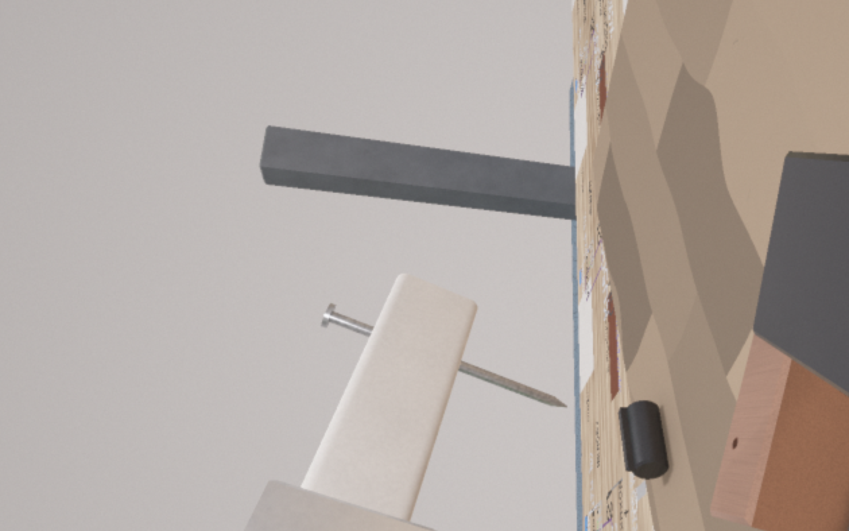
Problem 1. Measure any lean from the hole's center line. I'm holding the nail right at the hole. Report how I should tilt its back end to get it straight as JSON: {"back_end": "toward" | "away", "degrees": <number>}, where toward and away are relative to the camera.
{"back_end": "away", "degrees": 4}
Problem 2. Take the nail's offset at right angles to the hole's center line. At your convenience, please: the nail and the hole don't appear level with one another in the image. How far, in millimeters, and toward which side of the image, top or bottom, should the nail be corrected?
Toward the top, 3.0 mm
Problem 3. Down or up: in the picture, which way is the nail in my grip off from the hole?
down
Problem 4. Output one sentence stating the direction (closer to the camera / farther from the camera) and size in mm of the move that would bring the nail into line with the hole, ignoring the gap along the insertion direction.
Move it 2.1 mm farther from the camera.
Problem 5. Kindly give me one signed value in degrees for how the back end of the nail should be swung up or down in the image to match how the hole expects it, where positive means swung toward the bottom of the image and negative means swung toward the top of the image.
+4°
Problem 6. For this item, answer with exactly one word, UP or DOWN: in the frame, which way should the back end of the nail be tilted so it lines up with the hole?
DOWN
